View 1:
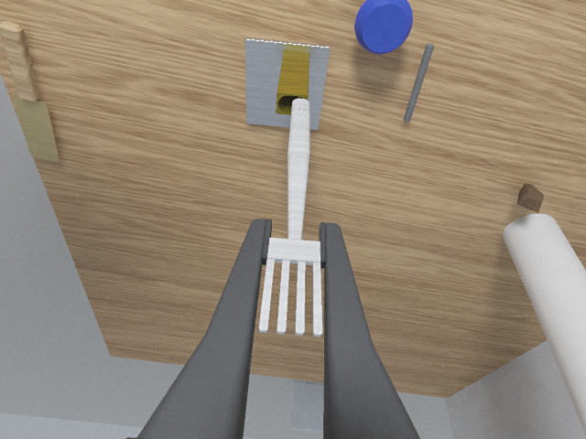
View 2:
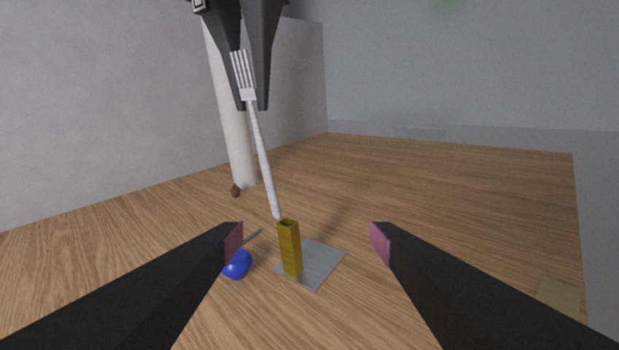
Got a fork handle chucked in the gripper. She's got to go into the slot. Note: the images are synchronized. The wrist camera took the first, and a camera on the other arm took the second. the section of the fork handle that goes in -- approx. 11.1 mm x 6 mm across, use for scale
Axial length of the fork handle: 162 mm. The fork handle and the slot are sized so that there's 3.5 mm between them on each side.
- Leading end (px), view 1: [301, 101]
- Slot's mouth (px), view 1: [291, 104]
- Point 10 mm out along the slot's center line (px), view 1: [290, 112]
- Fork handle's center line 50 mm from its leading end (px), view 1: [299, 141]
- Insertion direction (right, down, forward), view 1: [0.05, -0.73, 0.68]
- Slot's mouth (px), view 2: [287, 222]
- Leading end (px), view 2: [277, 218]
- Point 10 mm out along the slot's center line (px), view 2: [286, 214]
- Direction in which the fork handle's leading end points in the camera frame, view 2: [0.14, 0.89, 0.43]
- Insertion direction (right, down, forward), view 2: [0.09, 0.93, 0.36]
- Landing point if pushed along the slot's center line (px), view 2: [278, 224]
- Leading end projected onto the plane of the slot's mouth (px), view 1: [301, 95]

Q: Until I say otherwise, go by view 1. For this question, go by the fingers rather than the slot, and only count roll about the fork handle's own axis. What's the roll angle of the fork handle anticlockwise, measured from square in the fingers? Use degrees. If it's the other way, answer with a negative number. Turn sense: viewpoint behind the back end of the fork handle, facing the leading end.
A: -2.1

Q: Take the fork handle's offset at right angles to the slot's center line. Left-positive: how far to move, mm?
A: 6 mm

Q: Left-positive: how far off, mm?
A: -6 mm

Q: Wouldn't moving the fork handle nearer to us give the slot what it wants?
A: No

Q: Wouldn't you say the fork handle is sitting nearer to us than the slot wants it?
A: Yes

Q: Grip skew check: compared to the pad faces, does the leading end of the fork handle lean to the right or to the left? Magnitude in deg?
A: Left, 0.5°

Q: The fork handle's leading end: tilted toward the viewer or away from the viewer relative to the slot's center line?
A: Away

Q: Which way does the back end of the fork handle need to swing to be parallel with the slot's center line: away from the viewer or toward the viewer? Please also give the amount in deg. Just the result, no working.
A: Away, 5.3°

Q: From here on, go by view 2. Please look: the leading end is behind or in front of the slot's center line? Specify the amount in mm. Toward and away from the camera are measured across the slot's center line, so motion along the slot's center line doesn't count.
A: In front, 1 mm

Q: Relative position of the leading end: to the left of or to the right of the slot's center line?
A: Left
